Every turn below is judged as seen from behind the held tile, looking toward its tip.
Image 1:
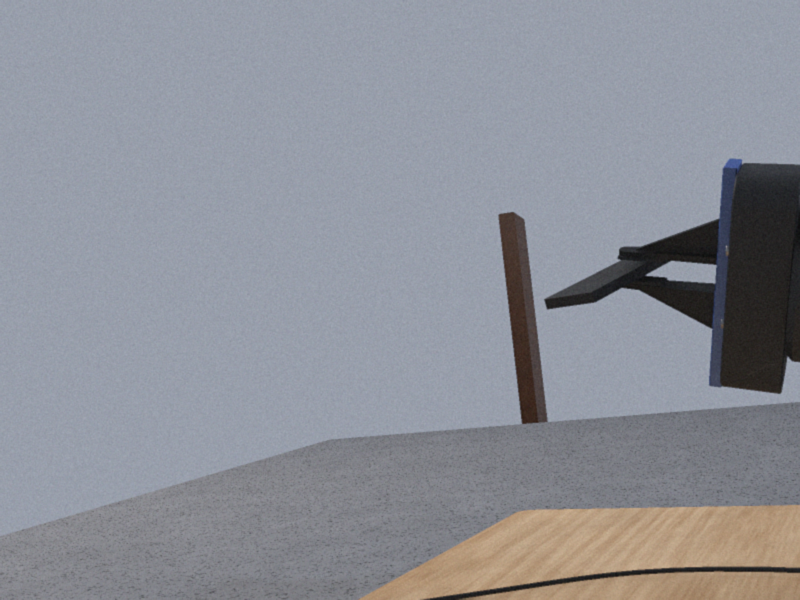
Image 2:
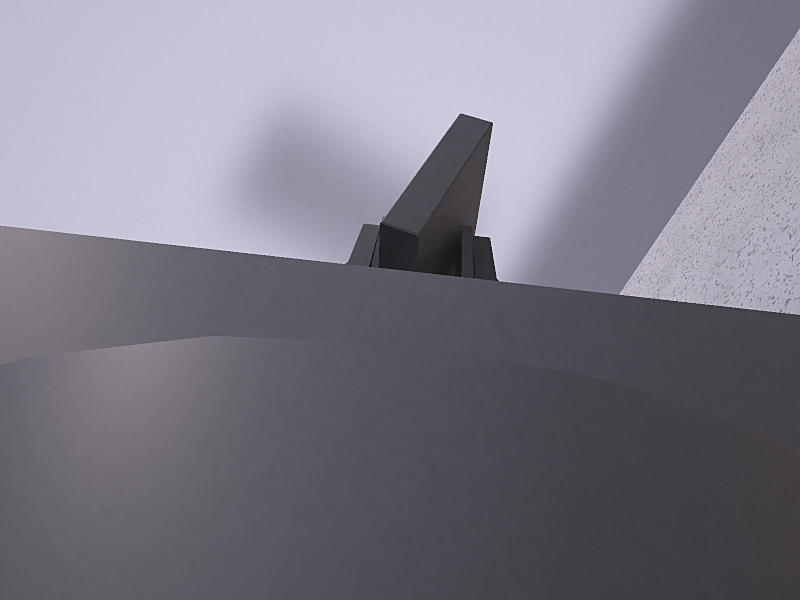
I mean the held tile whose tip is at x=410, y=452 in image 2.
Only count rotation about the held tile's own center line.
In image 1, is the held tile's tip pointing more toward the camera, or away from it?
Toward

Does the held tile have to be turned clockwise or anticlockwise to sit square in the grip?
Anticlockwise

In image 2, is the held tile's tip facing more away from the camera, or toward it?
Away

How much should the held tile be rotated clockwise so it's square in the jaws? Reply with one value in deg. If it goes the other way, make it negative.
-19
